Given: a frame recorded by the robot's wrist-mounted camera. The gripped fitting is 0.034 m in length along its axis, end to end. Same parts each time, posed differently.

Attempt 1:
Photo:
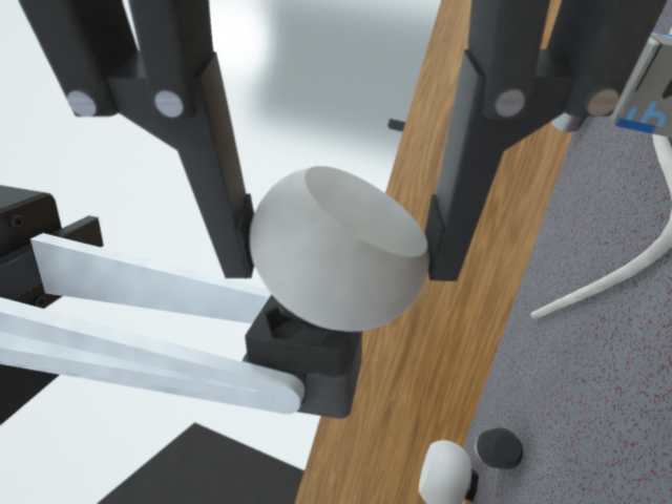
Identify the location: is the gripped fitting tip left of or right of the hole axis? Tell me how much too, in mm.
0 mm
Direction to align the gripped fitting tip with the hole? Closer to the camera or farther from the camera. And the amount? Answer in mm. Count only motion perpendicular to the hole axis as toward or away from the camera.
farther, 3 mm
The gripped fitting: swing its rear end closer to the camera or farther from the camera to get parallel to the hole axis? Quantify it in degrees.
farther, 13 deg
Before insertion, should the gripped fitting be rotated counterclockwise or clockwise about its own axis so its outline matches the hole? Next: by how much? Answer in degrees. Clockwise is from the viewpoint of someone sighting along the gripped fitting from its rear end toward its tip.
clockwise, 10 deg
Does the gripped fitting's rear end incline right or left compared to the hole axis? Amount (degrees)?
right, 29 deg
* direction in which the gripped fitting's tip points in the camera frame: [-0.50, 0.70, 0.51]

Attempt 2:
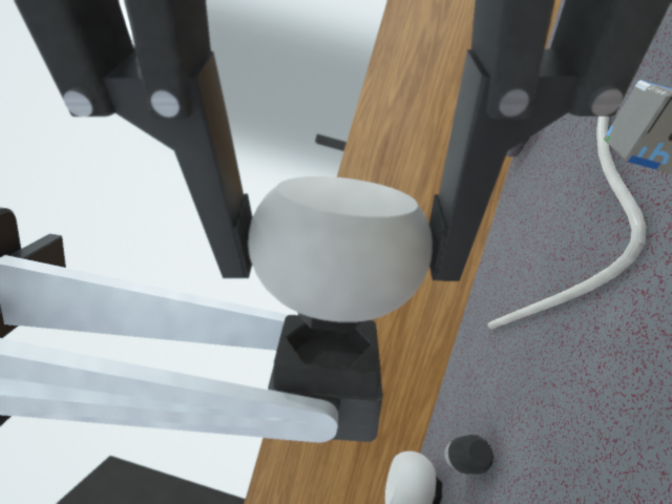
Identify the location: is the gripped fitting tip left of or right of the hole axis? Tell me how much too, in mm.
0 mm
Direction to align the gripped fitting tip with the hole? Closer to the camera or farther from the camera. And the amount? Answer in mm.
farther, 2 mm
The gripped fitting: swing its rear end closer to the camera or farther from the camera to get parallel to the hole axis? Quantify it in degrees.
farther, 1 deg
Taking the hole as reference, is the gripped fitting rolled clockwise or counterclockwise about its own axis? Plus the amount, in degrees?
counterclockwise, 4 deg
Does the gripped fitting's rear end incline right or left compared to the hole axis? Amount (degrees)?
right, 4 deg
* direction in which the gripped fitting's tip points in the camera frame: [-0.13, 0.90, 0.41]

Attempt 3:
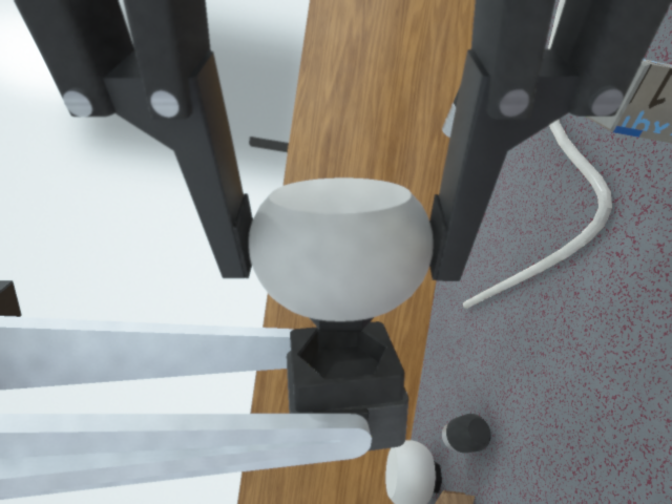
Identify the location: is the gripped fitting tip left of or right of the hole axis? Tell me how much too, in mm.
0 mm
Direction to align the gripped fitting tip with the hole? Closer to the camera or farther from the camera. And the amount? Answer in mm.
closer, 3 mm
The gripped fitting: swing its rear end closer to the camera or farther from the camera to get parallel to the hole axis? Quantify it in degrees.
0 deg
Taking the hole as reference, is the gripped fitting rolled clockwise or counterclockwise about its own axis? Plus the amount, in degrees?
clockwise, 10 deg
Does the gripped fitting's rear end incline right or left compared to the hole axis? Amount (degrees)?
0 deg
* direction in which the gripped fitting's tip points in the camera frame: [0.02, 0.91, 0.41]

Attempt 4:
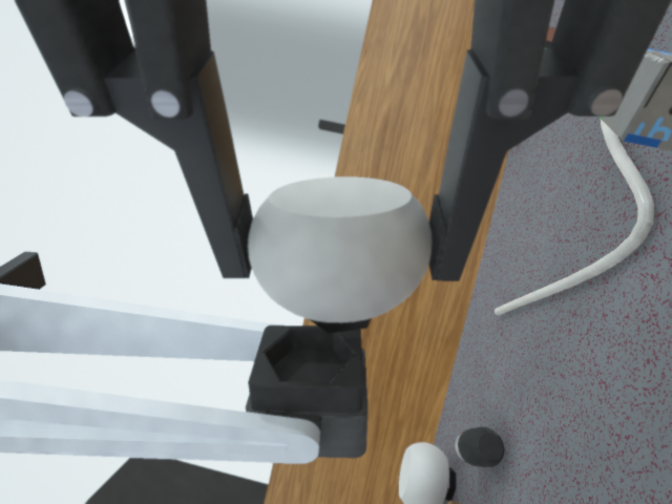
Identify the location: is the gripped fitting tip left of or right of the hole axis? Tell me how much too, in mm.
right, 9 mm
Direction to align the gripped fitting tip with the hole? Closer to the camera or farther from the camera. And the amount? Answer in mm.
closer, 6 mm
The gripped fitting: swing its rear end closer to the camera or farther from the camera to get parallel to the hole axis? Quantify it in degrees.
0 deg
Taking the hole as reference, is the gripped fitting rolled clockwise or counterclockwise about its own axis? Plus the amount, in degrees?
counterclockwise, 13 deg
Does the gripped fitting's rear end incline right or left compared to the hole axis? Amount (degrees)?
0 deg
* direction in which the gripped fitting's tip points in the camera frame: [0.01, 0.90, 0.44]

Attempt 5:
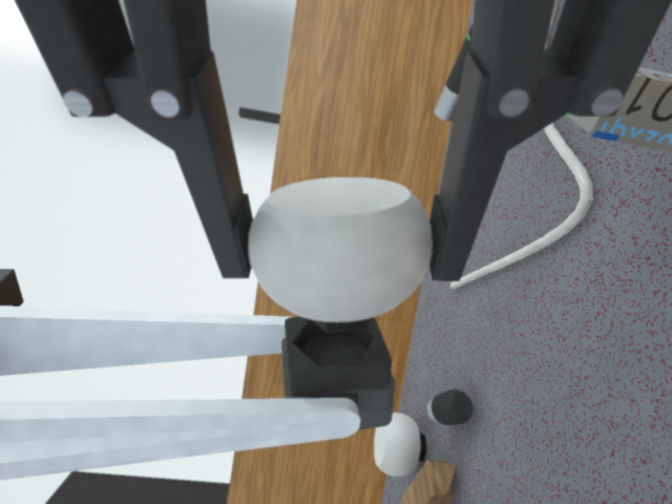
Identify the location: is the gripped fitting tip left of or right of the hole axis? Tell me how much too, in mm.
right, 2 mm
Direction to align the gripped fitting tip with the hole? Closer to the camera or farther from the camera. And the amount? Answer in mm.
farther, 3 mm
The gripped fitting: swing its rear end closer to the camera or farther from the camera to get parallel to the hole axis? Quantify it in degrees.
closer, 3 deg
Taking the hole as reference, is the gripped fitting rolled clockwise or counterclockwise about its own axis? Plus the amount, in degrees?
clockwise, 3 deg
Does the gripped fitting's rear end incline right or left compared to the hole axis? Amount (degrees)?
left, 2 deg
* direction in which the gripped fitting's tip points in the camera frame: [0.03, 0.90, 0.42]

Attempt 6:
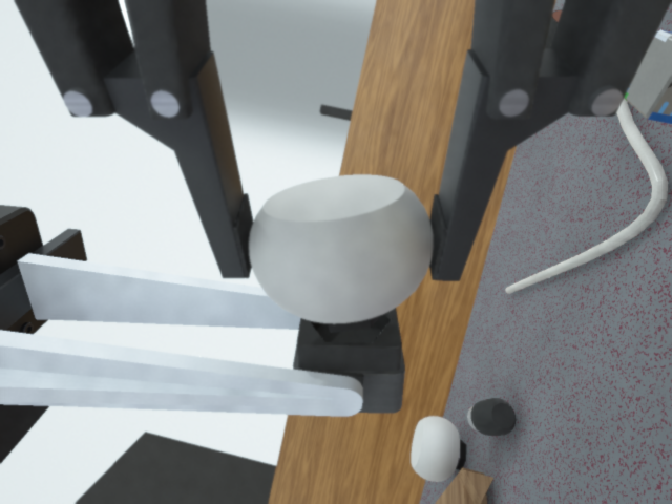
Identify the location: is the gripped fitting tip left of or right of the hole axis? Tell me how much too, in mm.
0 mm
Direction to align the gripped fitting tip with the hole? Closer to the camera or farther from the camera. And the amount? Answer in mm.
farther, 5 mm
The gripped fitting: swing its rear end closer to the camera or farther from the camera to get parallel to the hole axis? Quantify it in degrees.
0 deg
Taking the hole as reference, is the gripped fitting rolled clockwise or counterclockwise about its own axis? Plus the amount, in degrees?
0 deg
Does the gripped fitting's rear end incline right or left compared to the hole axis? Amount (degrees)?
left, 8 deg
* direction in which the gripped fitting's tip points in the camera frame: [0.14, 0.88, 0.45]

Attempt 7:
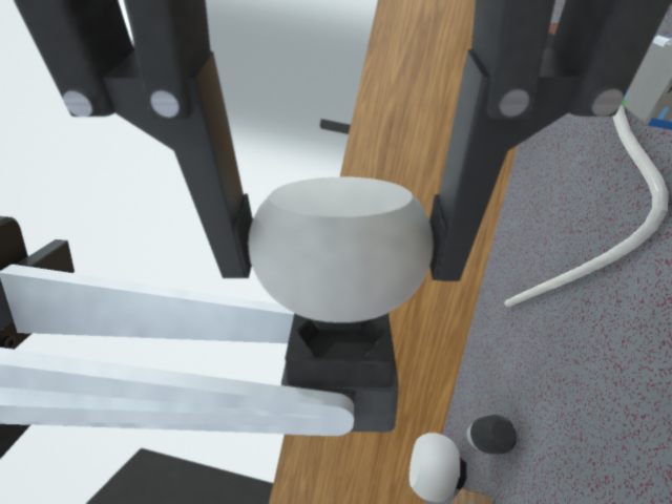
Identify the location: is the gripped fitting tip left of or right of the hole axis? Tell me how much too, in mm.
0 mm
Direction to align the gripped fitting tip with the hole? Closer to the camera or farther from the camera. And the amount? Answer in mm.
0 mm
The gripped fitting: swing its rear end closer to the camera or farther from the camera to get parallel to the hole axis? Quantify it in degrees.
0 deg
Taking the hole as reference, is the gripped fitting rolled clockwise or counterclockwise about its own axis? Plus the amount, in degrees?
0 deg
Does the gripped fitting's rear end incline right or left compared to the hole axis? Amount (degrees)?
0 deg
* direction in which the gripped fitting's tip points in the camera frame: [0.01, 0.90, 0.44]

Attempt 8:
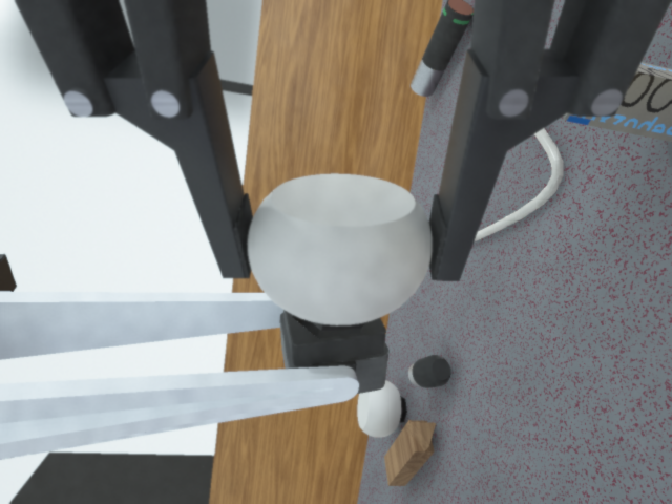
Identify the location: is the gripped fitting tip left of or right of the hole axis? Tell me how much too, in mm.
right, 1 mm
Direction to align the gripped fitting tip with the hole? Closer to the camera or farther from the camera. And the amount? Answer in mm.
farther, 12 mm
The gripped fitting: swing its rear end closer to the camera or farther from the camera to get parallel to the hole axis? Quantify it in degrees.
closer, 1 deg
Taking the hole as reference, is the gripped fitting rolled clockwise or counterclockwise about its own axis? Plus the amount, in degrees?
clockwise, 3 deg
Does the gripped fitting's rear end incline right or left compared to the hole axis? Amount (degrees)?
right, 2 deg
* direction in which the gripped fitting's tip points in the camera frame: [-0.05, 0.86, 0.51]
